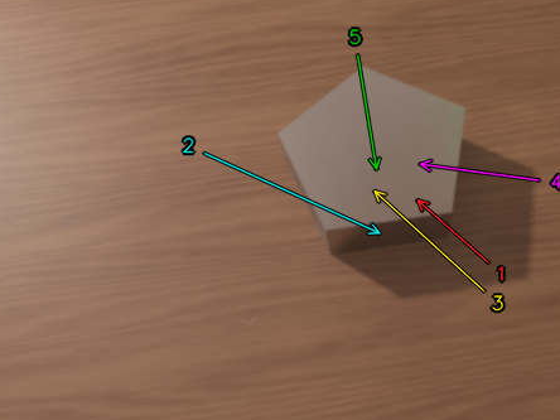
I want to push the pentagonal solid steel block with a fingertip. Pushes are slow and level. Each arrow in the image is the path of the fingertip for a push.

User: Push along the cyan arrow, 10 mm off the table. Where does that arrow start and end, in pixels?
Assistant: From (204, 153) to (379, 233)

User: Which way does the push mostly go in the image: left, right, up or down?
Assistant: right

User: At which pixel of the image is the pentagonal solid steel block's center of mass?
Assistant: (377, 161)

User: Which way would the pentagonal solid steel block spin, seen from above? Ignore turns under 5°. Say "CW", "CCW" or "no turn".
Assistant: CCW
